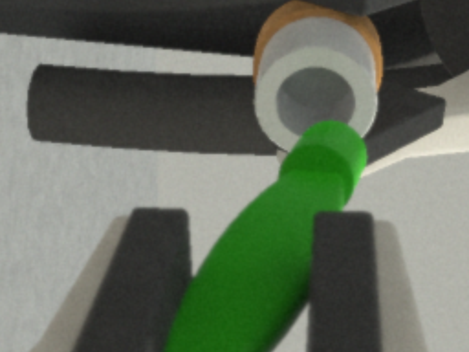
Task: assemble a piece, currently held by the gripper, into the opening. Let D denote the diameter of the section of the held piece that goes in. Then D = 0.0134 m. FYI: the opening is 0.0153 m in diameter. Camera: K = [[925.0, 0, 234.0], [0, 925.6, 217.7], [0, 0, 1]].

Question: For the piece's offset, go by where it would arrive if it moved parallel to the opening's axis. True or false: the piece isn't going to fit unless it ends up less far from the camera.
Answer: True
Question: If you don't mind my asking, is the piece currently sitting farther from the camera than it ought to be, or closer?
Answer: farther
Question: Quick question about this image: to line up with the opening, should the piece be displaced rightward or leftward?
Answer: It should be displaced leftward.
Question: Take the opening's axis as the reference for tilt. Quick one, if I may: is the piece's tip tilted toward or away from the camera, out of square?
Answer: Away
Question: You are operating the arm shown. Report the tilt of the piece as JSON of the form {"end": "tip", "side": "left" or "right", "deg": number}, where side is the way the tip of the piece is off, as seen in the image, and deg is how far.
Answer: {"end": "tip", "side": "right", "deg": 10}
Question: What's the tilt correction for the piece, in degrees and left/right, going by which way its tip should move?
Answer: 10° left
